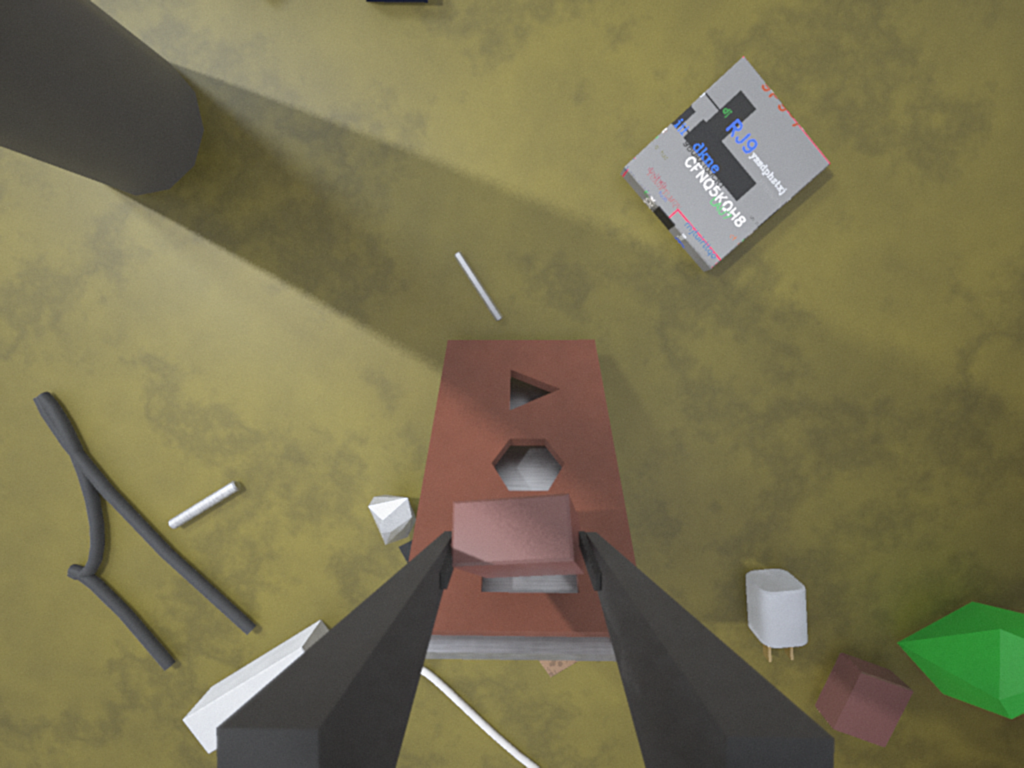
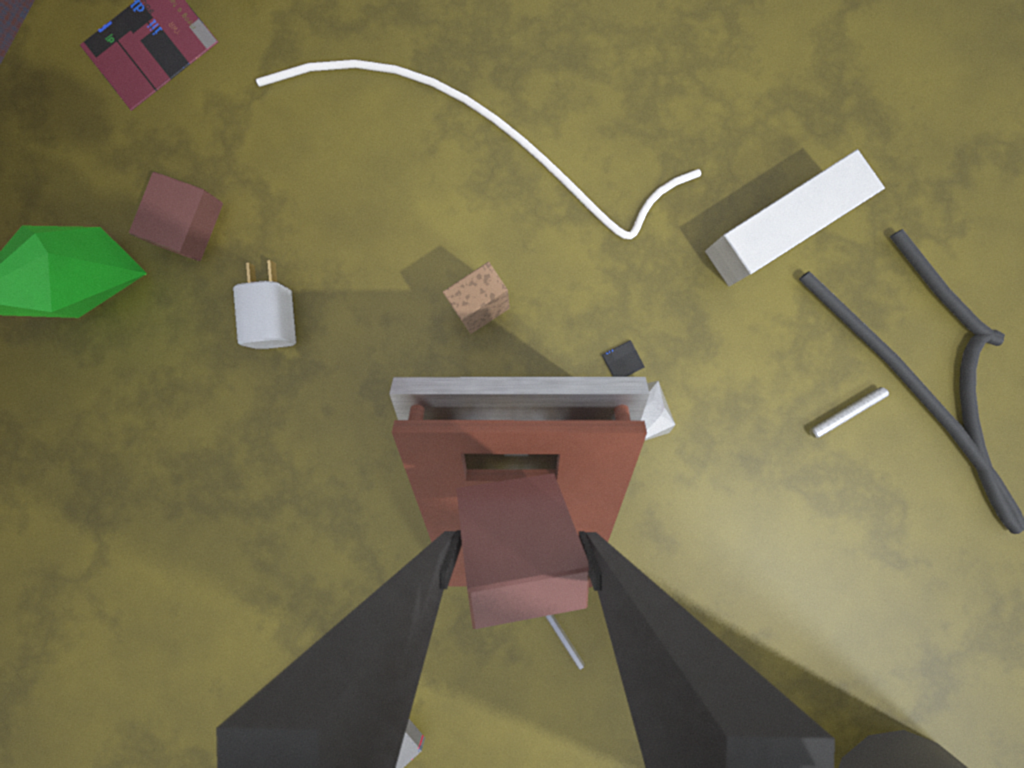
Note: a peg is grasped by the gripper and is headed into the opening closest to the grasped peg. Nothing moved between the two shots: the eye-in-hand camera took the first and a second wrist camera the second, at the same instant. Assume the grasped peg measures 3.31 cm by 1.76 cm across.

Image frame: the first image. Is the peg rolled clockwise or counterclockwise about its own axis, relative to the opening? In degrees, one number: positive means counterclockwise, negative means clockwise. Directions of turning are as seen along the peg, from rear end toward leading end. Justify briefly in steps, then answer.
Across its leading end, its midline runs from (532, 525) to (534, 573)
Matched to the opening, that would run from (532, 525) to (534, 573)
So it's rolled about 0°
=> 0
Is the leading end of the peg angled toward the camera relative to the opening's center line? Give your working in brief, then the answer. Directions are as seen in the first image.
Leading end at (533, 549)
30 mm back along its center line: (516, 535)
If it were straight, that would be at (535, 502)
The difference has a component of 30.1 px toward the camera
At about 3.06 px/mm, that's 30.1 / 3.06 = 9.8 mm
Its rear end leans asin(9.8 / 30) = 19° that way, so its leading end points away from the camera
=> no
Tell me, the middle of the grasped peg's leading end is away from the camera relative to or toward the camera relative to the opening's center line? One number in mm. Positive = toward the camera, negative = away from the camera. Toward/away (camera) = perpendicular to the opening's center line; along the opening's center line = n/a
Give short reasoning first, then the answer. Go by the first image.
The first image: leading end at (533, 549), opening at (529, 566)
The second image: leading end at (506, 498), opening at (510, 468)
Let g be the gap along the axis, d the offset away from the first image's camera, and s the offset to the right in the first image
s ≈ 1.2 mm
In the first image it looks 5.6 mm out along the axis: 0.41 g + 0.91 d - 0.01 s = 5.6
In the second image it looks 10.3 mm out along the axis: 0.86 g + 0.51 d - 0.02 s = 10.3
Solving: g = 11.4 mm, d = 1.0 mm
=> -1.0
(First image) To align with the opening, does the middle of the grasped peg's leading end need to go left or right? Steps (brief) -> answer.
Leading end at (533, 549), opening at (529, 566)
Gap along the axis ≈ 11.4 mm
Pushed straight in, it lands at (533, 563)
Its miss has a component of 3.4 px right
Scale that way ≈ 2.76 px/mm
Offset = 3.4 / 2.76 = 1.2 mm
=> left
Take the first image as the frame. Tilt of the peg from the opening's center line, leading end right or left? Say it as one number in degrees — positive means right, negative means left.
10
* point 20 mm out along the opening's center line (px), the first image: (530, 539)
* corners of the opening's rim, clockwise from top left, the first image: (483, 541), (574, 542), (579, 592), (480, 591)
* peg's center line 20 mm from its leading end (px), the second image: (517, 543)
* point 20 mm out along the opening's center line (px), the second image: (510, 520)
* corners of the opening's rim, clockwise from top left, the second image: (460, 453), (560, 453), (556, 481), (465, 480)
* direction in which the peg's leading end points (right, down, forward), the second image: [-0.17, -0.50, 0.85]
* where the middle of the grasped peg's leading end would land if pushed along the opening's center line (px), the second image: (507, 469)
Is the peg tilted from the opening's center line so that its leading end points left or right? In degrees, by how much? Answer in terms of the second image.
left, 10 degrees
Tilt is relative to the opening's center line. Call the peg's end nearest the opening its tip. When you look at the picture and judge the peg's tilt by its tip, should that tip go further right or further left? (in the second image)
The tip should go further right.
